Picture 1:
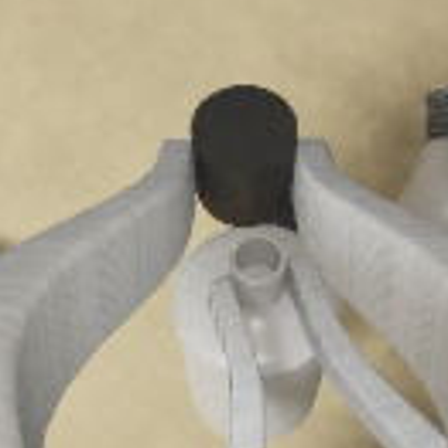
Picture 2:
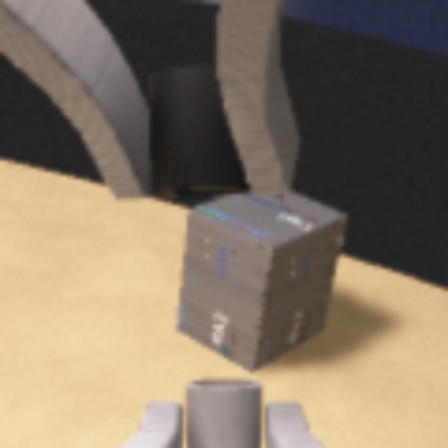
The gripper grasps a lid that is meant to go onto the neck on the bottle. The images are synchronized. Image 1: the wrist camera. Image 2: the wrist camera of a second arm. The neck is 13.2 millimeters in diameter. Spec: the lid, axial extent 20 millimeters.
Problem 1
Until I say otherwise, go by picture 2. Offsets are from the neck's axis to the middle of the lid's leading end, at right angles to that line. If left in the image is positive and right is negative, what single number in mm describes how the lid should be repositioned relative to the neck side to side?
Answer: -3.1 mm
